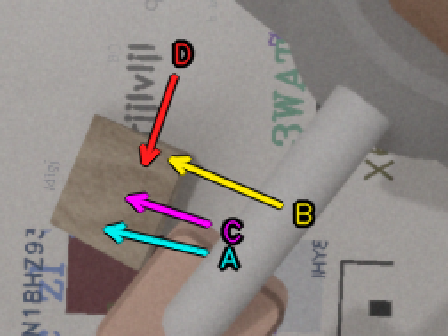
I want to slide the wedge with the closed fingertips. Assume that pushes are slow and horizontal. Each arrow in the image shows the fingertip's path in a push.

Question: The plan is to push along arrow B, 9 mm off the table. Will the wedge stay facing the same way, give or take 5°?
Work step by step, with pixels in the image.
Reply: The push goes from (280, 205) to (172, 160).
In the image, it goes mostly left.
The center of mass is at (131, 195).
The push's line passes above the center of mass.
Pushing left, above the center of mass, turns it counterclockwise.
Answer: No
